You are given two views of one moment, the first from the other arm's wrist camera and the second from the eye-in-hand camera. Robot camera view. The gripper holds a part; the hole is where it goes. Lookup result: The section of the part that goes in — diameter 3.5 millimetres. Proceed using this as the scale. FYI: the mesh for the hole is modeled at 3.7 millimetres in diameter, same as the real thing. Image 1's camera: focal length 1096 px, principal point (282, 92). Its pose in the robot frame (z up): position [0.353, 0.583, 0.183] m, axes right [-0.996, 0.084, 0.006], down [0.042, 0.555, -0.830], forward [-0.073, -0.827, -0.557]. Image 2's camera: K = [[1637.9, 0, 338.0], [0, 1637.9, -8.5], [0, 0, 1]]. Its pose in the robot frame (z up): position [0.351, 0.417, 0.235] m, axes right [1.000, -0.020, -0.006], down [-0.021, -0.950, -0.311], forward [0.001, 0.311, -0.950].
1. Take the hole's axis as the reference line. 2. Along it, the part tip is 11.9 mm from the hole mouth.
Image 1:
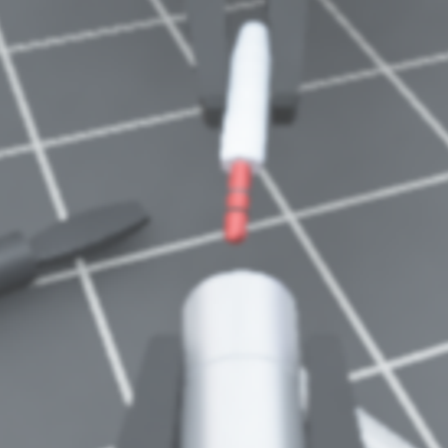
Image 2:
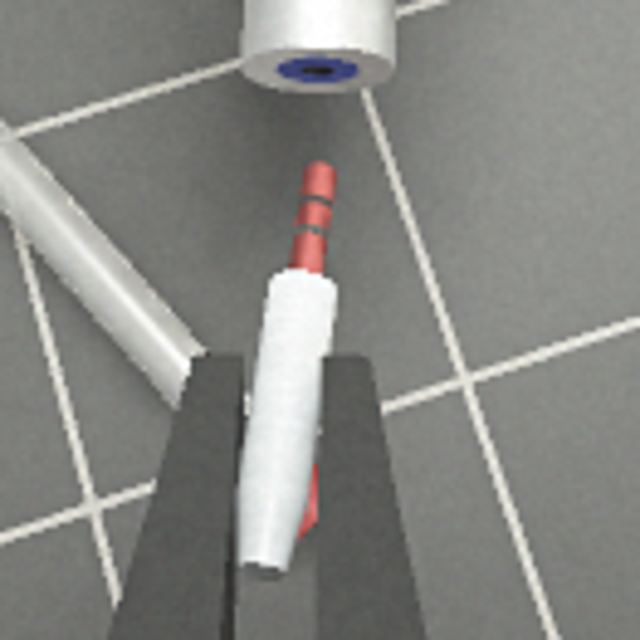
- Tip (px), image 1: (234, 240)
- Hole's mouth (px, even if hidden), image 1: (240, 312)
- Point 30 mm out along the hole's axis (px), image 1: (236, 181)
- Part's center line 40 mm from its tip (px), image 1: (253, 41)
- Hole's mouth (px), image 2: (318, 70)
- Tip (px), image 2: (321, 169)
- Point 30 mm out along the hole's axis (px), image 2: (313, 350)
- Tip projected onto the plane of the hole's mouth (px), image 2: (323, 60)
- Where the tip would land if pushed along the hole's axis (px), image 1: (235, 296)

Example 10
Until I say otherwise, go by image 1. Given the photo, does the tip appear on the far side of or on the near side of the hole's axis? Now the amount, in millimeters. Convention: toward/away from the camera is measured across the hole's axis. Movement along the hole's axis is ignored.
Near side, 3.4 mm

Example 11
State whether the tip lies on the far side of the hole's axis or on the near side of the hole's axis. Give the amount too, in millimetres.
Near side, 3.4 mm

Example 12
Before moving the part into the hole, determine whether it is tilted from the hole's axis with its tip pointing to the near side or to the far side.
Far side

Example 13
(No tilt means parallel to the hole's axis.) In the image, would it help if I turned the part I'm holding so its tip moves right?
Yes

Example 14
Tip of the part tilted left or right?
Left
